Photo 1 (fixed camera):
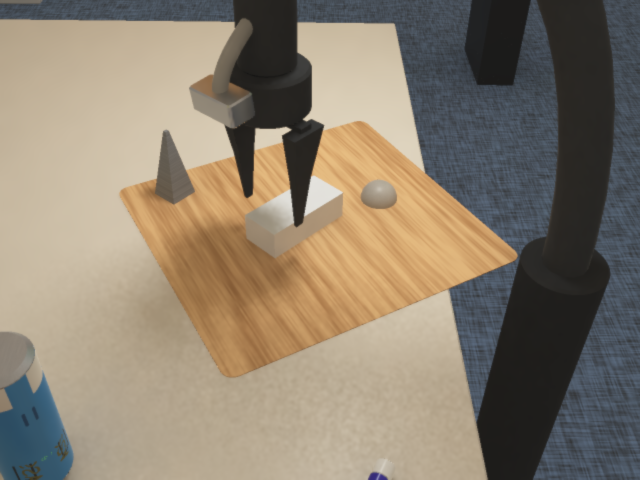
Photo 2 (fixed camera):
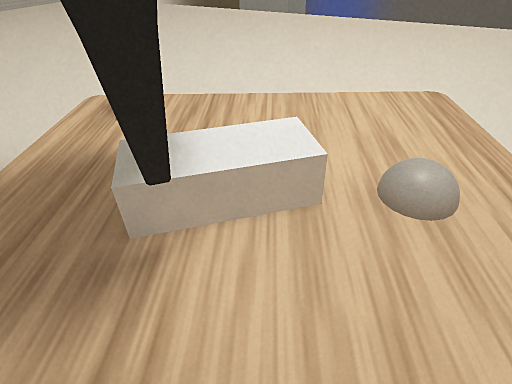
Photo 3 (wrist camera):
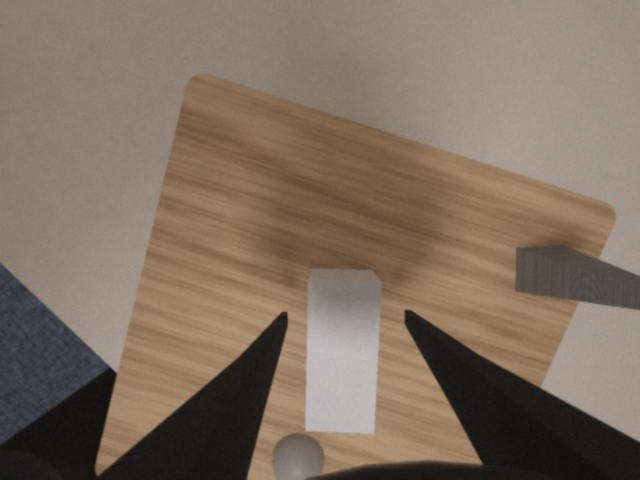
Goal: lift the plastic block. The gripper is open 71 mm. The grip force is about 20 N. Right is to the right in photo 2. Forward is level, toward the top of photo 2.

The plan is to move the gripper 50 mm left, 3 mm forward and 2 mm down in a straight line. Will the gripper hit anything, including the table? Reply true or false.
false
